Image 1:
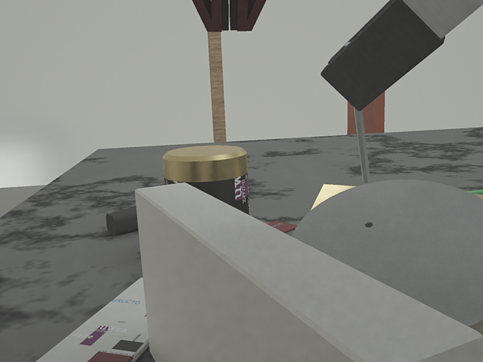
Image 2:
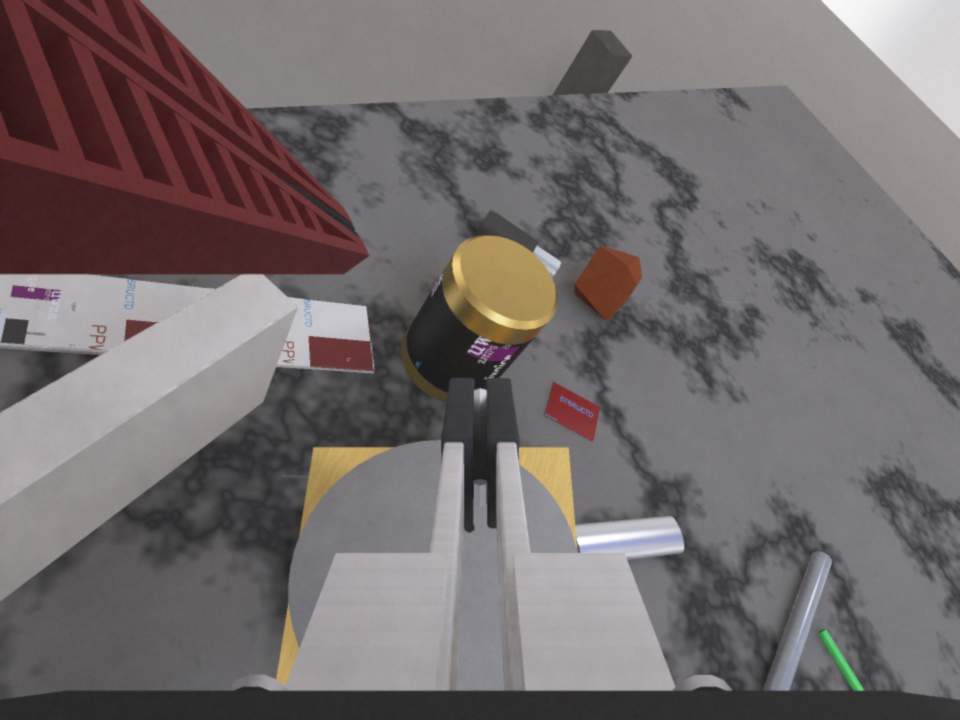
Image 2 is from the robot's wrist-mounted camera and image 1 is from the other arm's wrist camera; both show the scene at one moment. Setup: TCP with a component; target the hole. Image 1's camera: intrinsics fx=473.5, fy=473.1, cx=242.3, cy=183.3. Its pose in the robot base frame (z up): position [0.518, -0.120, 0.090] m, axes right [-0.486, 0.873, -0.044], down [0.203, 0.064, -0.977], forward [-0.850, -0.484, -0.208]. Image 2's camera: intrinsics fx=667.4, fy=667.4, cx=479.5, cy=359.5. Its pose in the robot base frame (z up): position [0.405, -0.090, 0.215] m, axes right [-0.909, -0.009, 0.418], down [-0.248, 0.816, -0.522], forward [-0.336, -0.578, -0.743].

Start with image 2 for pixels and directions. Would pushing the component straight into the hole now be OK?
No. Shift the component 3.4 mm left. Then slide it straight in.
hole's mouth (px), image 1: [368, 224]
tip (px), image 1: [366, 181]
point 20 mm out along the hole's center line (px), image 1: [364, 187]
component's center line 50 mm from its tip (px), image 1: [352, 66]
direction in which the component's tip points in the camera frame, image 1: [0.24, 0.80, 0.55]
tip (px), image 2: [480, 502]
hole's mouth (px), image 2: [469, 527]
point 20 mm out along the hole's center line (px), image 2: [468, 501]
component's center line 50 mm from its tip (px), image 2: [480, 415]
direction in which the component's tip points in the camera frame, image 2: [0.00, 0.57, 0.82]
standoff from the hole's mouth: 20.3 mm
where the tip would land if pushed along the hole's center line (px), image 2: [480, 528]
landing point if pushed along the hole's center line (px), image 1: [371, 219]
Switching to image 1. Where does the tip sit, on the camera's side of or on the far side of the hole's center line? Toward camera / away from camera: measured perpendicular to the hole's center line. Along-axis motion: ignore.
far side
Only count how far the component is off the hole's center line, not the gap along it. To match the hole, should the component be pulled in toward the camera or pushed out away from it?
Pulled in
